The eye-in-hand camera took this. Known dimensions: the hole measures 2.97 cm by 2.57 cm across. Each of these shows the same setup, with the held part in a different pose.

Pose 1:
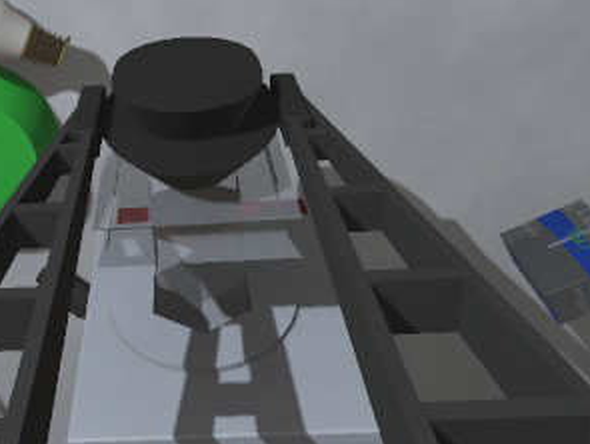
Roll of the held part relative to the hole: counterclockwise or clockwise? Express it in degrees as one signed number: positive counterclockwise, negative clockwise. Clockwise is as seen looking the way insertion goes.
0
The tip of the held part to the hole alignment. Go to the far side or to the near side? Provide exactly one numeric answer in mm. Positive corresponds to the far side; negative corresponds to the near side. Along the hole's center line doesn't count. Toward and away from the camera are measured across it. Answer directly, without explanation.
0.0
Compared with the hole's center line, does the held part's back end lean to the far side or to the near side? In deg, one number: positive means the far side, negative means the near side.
0
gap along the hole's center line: 7.5 mm

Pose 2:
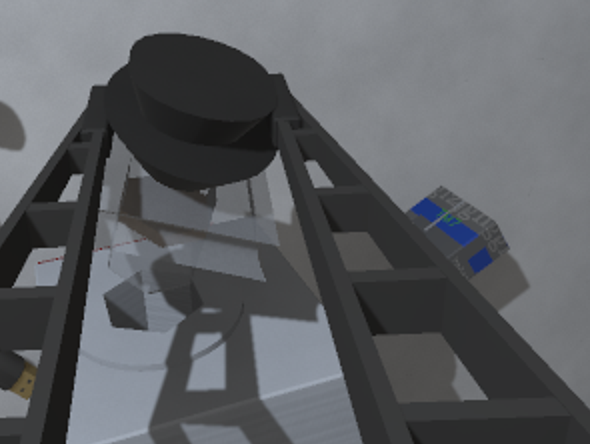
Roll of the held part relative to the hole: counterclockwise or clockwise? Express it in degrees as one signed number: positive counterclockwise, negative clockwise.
-15
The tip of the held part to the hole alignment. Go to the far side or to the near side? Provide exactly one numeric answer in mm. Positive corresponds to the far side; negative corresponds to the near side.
3.4
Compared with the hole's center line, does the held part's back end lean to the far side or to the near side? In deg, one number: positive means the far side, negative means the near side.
-11
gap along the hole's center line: 14.3 mm

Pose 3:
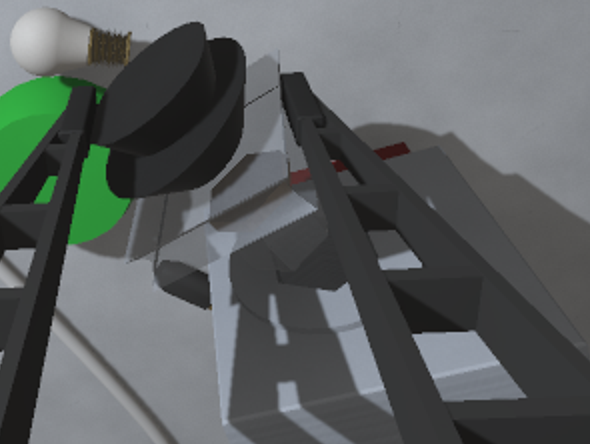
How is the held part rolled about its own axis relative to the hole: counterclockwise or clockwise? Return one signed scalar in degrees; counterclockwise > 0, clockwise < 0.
-9
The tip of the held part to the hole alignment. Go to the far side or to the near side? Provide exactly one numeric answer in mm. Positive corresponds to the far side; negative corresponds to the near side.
-0.5
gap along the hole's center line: 6.8 mm
